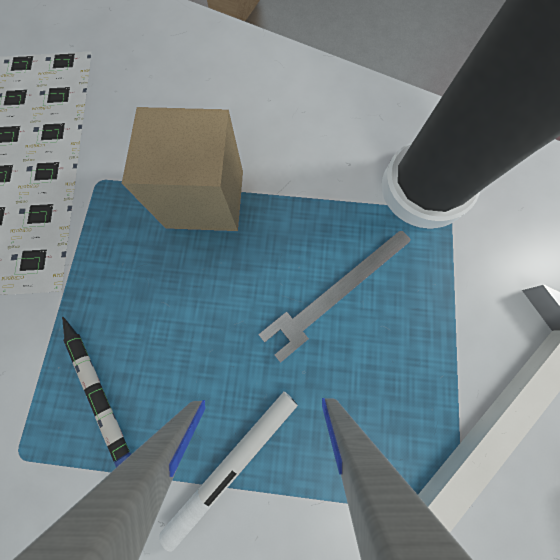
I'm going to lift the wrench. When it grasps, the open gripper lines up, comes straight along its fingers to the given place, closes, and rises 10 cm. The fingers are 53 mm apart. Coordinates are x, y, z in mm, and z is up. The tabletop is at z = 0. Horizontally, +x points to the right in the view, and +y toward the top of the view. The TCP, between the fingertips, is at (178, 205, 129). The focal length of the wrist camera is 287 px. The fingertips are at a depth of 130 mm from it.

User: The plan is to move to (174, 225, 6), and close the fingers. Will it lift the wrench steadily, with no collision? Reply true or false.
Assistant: false
